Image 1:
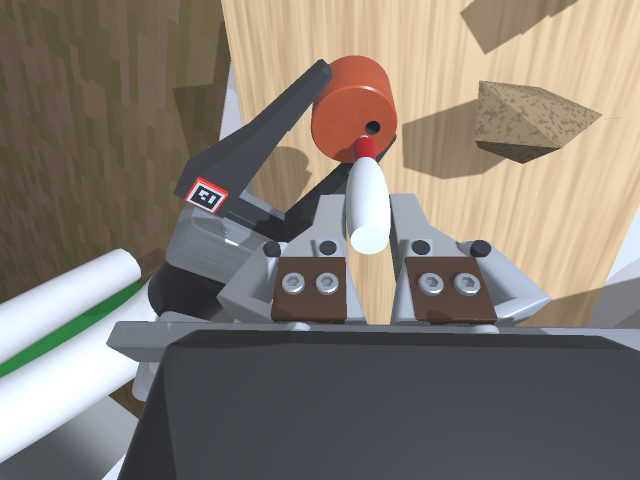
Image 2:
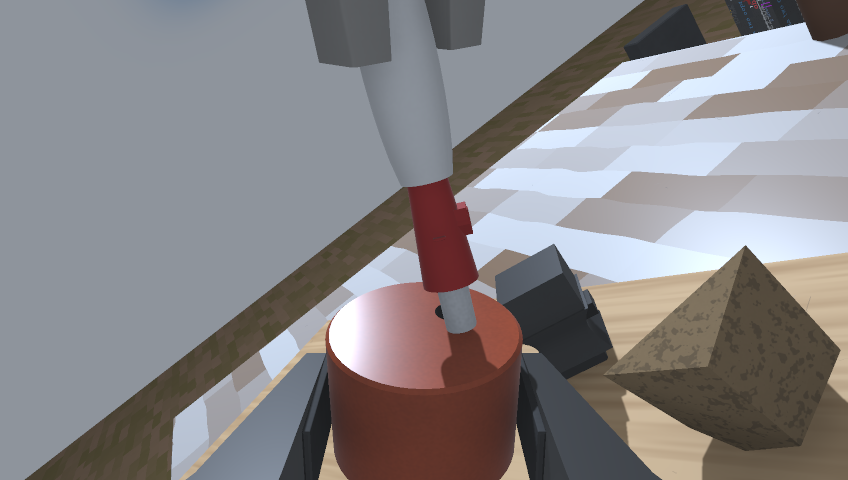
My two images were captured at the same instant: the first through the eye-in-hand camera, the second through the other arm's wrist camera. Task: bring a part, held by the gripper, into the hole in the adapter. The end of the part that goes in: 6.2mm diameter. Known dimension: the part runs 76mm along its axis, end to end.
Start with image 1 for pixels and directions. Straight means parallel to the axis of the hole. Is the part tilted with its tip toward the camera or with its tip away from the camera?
It's tilted 16° with its tip away from the camera.
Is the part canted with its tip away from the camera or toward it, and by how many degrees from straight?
Tip away from the camera, 16°
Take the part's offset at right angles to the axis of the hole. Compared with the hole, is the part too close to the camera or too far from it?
Too far
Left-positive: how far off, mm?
4.8 mm
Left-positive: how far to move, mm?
-4.8 mm
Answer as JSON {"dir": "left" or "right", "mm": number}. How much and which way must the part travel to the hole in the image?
{"dir": "right", "mm": 4.8}
